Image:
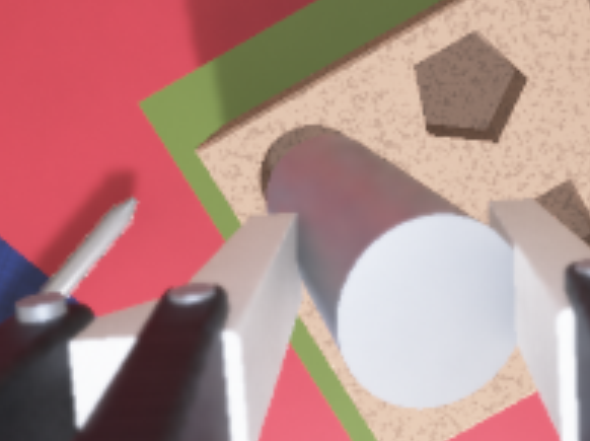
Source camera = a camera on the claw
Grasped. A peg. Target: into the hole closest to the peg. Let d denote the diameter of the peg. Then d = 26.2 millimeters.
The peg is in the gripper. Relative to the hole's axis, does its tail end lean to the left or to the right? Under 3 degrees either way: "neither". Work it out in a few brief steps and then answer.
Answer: Tip at (329, 197)
50 mm back along its center line: (400, 274)
If it were straight, that would be at (311, 283)
The difference has a component of 88.4 px to the right
At about 6.82 px/mm, that's 88.4 / 6.82 = 13.0 mm
Its tail end leans asin(13.0 / 50) = 15° that way, so its tip points to the left
So: Right

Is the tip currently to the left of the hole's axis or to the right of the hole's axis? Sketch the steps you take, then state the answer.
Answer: Tip at (329, 197), hole at (314, 178)
Gap along the axis ≈ 29.7 mm
Pushed straight in, it lands at (335, 166)
Its miss has a component of 21.3 px to the right
Scale that way ≈ 4.11 px/mm
Offset = 21.3 / 4.11 = 5.2 mm
So: Right

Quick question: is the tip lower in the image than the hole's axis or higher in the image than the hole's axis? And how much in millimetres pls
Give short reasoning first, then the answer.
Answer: Tip at (329, 197), hole at (314, 178)
Gap along the axis ≈ 29.7 mm
Pushed straight in, it lands at (335, 166)
Its miss has a component of 11.3 px toward the top of the picture
Scale that way ≈ 4.0 px/mm
Offset = 11.3 / 4.0 = 2.8 mm
So: Higher, 2.8 mm

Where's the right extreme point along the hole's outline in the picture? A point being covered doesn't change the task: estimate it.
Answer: (368, 177)

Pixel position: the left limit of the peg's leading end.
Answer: (265, 201)

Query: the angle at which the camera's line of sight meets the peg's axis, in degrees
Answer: 18 degrees

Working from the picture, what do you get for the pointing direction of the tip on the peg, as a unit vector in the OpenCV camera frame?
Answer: [-0.31, -0.14, 0.94]

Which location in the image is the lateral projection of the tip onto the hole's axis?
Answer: (304, 210)
